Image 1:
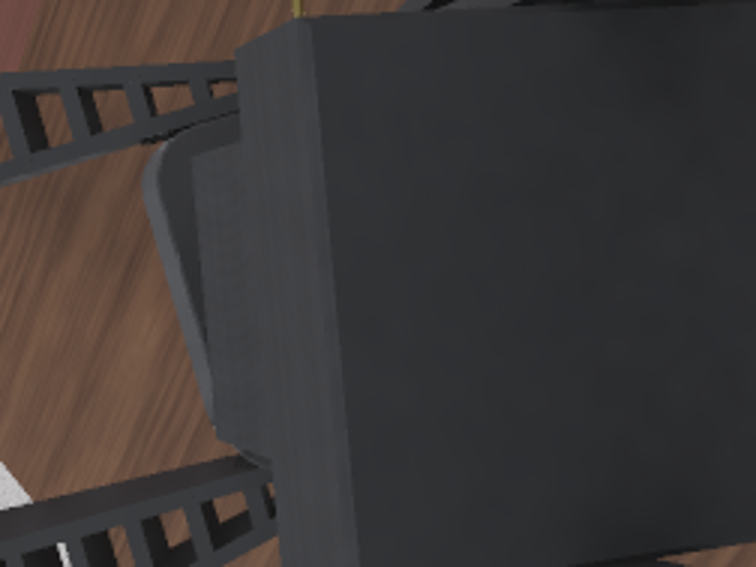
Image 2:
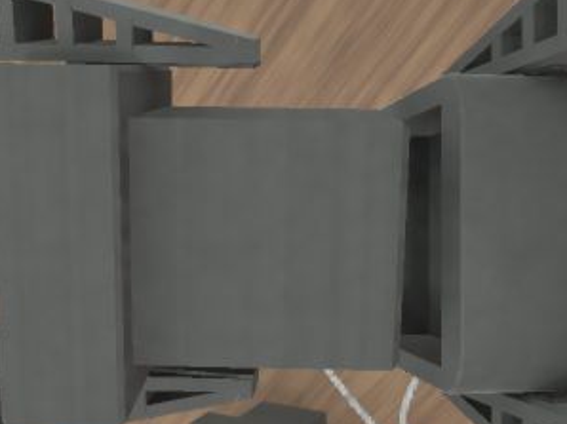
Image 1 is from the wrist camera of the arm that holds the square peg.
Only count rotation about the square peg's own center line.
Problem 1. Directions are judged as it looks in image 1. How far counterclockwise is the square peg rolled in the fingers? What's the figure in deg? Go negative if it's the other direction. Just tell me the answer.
5

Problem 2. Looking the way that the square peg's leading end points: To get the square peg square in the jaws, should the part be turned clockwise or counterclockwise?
clockwise
